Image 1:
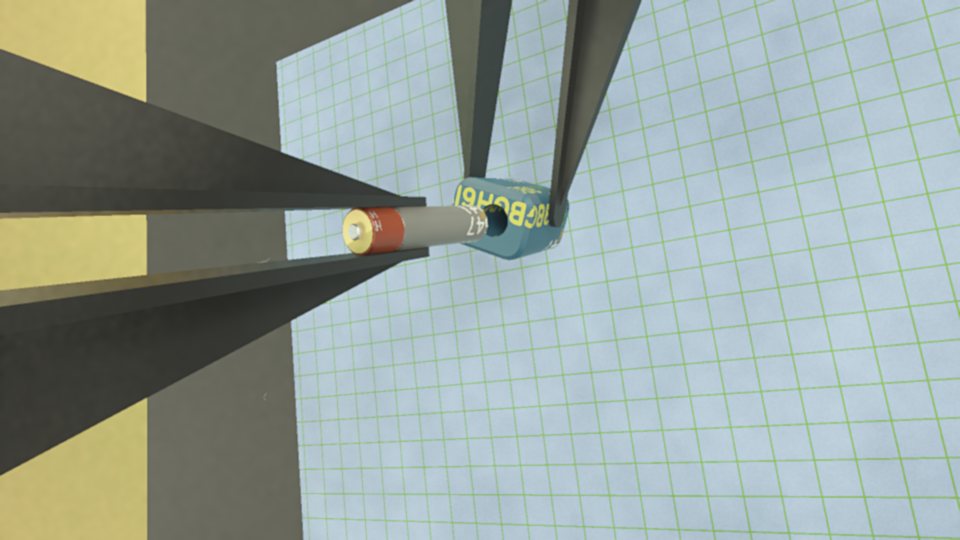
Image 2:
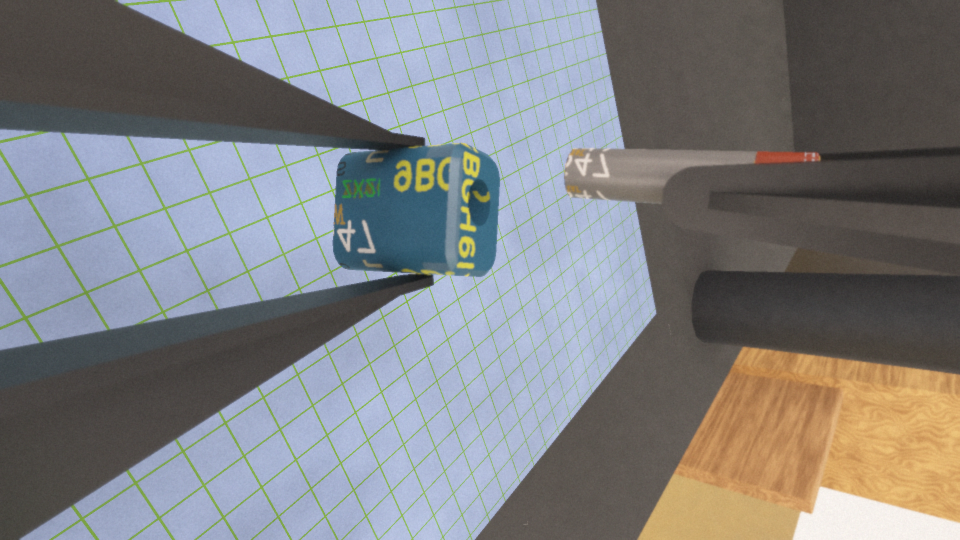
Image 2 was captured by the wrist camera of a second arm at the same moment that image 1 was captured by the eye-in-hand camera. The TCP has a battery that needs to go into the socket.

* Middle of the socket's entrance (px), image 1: [493, 220]
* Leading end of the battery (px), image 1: [473, 223]
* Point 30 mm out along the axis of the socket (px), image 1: [443, 226]
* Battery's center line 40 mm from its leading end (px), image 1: [370, 230]
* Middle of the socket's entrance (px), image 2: [479, 202]
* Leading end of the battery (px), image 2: [572, 172]
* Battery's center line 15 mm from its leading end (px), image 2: [643, 176]
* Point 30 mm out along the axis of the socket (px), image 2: [604, 199]
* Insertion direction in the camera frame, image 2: [-0.88, -0.04, 0.47]
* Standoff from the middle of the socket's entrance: 23.4 mm
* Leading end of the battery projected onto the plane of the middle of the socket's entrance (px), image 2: [476, 177]
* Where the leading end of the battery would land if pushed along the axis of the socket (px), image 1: [509, 218]
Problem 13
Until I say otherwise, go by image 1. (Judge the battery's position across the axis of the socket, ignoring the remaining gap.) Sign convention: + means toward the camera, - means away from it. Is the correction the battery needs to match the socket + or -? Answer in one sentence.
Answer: The correction is -.
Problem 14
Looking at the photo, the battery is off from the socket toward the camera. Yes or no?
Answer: Yes
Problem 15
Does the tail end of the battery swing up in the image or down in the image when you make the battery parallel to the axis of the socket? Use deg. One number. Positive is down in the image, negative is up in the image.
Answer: 2
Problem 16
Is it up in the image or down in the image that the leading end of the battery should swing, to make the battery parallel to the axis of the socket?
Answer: Up
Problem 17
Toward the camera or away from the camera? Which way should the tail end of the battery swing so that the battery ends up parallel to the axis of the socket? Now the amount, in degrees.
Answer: Toward, 5°
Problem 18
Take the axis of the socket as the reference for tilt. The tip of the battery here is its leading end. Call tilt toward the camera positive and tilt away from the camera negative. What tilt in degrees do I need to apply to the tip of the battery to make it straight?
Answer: -5°
